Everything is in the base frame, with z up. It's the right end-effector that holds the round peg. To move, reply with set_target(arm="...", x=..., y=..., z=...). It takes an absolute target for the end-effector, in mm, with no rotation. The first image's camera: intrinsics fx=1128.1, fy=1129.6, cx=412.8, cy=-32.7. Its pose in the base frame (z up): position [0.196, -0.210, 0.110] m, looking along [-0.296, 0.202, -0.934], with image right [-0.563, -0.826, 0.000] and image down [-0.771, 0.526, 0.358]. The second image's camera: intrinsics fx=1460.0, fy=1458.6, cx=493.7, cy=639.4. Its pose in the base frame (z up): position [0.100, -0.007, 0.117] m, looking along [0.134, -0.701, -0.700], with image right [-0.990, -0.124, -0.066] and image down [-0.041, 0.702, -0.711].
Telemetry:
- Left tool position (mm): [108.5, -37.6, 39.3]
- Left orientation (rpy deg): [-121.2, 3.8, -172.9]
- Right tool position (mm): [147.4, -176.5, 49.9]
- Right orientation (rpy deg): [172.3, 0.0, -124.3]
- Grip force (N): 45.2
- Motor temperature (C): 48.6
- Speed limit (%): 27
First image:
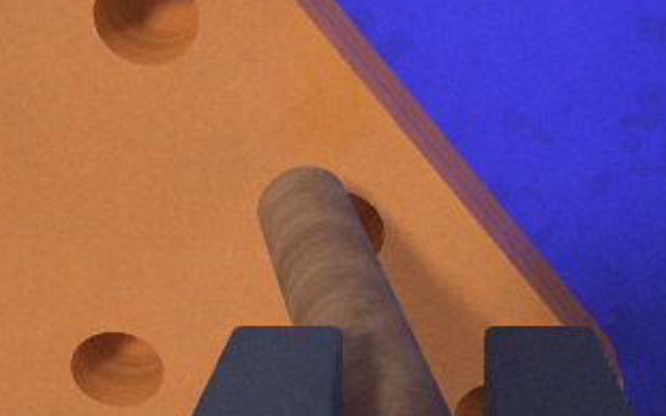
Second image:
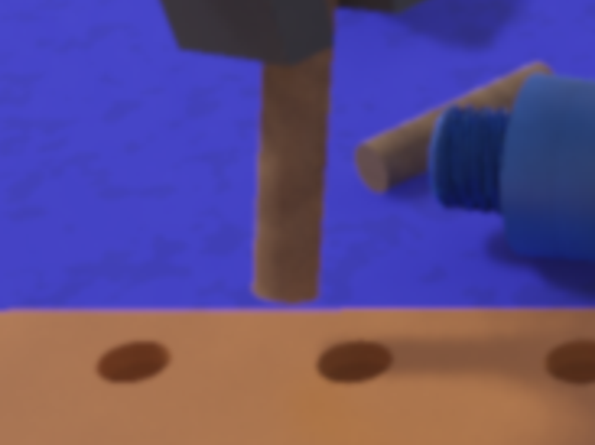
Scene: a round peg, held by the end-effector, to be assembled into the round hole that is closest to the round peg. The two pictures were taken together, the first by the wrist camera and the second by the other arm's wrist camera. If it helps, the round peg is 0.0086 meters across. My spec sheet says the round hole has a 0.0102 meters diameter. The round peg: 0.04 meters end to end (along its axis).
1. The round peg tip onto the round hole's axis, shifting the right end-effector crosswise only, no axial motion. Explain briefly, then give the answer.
Now at [147.4, -176.5, 49.9]
Move by [-8.5, 2.9, 0.0]
x: 147.4 - 8.5 = 138.9
y: -176.5 + 2.9 = -173.6
z: 49.9 + 0.0 = 49.9
So: set_target(arm="right", x=138.9, y=-173.6, z=49.9)
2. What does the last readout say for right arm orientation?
[172.3, 0.0, -124.3]
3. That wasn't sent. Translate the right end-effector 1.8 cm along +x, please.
set_target(arm="right", x=165.4, y=-176.5, z=49.9)
